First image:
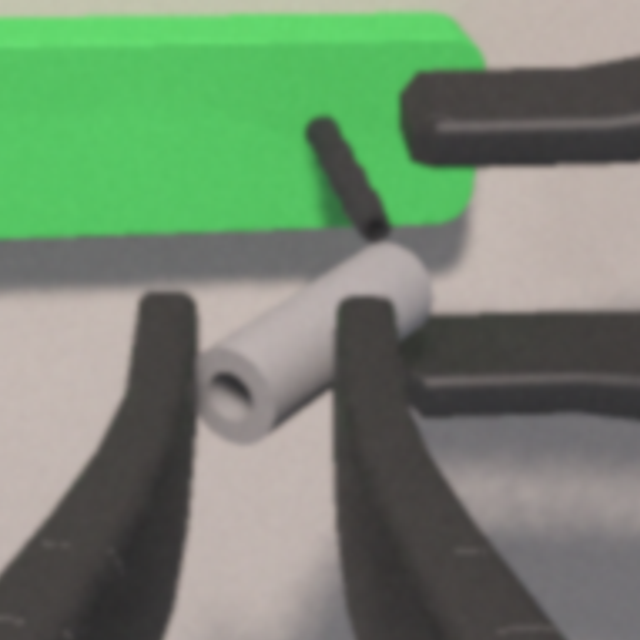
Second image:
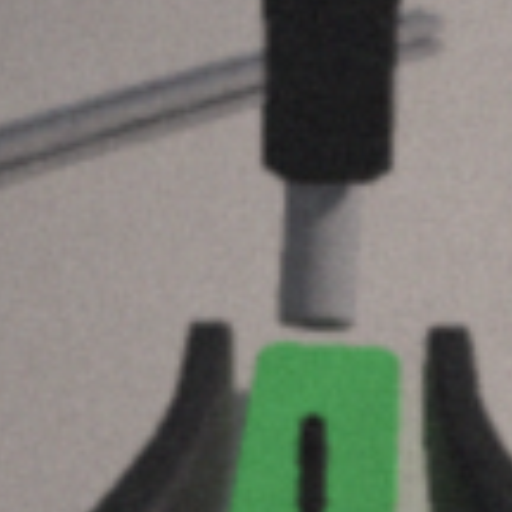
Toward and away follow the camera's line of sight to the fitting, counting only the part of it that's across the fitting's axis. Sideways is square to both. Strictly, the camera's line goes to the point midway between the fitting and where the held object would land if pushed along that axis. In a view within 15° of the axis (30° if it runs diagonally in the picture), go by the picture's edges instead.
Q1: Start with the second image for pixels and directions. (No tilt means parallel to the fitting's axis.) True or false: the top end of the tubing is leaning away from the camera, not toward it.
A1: True
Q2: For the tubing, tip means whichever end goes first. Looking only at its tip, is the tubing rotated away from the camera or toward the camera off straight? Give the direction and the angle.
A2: Toward the camera, 45°
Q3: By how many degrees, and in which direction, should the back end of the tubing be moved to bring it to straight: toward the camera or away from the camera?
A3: 45°, toward the camera
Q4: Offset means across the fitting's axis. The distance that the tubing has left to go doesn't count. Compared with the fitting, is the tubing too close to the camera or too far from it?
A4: Too far
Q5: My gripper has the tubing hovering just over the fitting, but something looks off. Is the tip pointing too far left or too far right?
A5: Too far left.
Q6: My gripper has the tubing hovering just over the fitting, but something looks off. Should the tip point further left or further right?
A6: Further right.
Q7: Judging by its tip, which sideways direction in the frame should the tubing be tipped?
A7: Right
